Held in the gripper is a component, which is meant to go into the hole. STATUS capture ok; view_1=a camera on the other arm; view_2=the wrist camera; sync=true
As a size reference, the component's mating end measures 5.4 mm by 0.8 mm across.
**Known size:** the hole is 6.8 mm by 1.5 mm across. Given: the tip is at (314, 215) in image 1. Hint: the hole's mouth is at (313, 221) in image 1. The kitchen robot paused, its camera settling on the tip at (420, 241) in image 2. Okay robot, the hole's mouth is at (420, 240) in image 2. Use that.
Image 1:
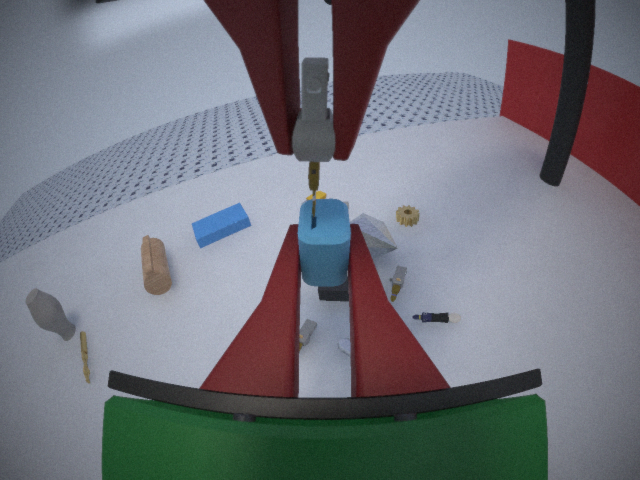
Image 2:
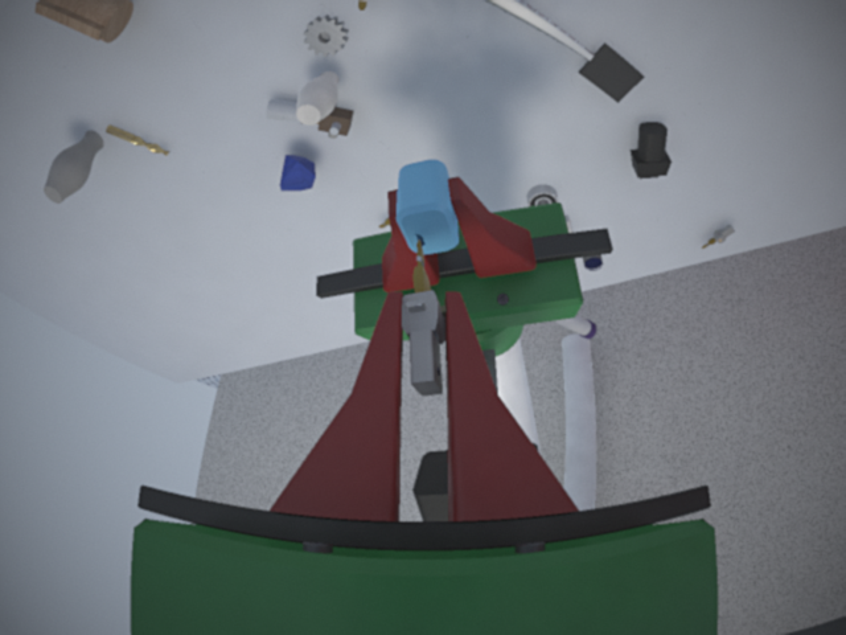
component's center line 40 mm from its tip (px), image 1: (315, 77)
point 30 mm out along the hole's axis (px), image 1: (310, 124)
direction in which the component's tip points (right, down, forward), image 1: [-0.02, 0.72, 0.69]
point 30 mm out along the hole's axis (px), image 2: (421, 332)
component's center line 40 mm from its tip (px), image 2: (426, 373)
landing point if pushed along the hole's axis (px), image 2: (420, 238)
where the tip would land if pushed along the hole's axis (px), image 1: (314, 219)
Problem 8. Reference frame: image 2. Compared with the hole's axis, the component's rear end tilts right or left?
right
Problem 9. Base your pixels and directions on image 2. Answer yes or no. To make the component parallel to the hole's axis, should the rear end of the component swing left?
yes
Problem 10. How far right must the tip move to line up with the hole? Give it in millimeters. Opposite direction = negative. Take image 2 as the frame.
0.3
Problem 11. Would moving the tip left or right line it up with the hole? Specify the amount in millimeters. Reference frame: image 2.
right, 0.3 mm
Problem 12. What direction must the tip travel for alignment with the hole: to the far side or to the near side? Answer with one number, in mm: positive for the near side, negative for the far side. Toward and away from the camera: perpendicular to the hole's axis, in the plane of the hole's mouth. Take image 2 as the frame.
-1.2
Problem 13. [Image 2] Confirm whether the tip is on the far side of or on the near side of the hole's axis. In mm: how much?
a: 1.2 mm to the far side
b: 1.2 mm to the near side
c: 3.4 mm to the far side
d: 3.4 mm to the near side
b
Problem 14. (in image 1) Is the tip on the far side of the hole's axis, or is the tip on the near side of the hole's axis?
far side
